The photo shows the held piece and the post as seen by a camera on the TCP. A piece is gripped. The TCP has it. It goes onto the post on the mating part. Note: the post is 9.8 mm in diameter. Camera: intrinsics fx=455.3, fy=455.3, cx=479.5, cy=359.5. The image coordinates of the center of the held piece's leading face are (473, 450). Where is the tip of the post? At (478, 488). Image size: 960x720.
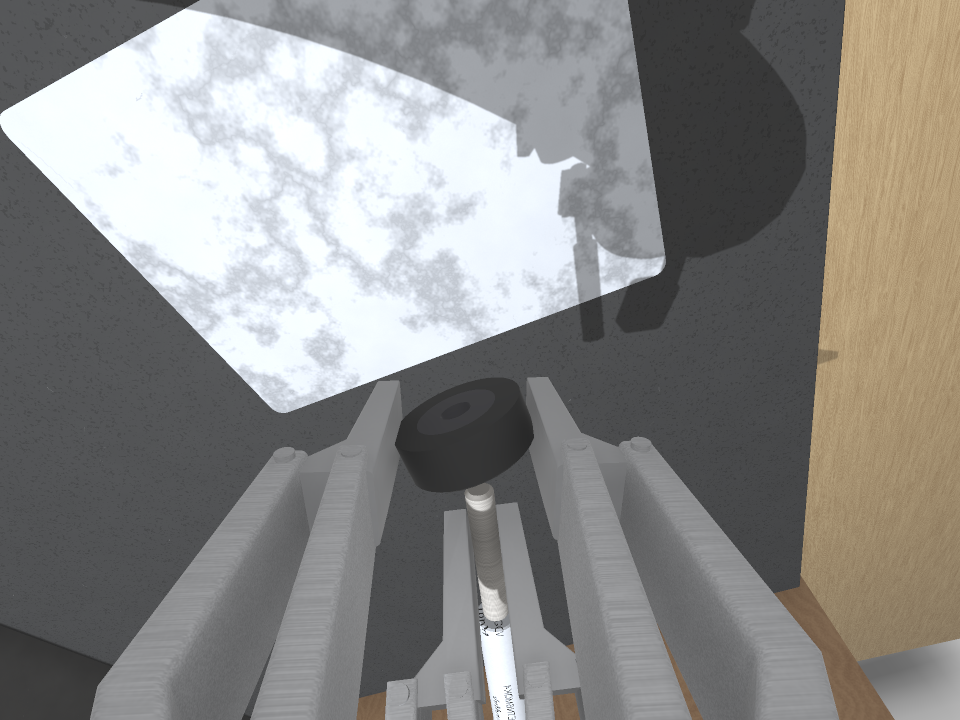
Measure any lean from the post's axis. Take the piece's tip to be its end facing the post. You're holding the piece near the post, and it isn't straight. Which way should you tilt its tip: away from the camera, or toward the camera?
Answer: away

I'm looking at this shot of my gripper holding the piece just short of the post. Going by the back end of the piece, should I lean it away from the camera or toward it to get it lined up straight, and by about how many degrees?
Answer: Toward the camera, 3.1°

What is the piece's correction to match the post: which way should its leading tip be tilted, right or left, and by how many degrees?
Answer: Left, 13.9 degrees
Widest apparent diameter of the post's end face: 22 px
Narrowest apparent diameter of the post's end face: 13 px
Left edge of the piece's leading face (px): (412, 473)
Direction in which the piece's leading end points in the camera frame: [0.36, 0.88, 0.30]
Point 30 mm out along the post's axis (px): (466, 407)
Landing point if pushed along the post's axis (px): (478, 488)
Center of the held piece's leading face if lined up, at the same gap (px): (473, 450)
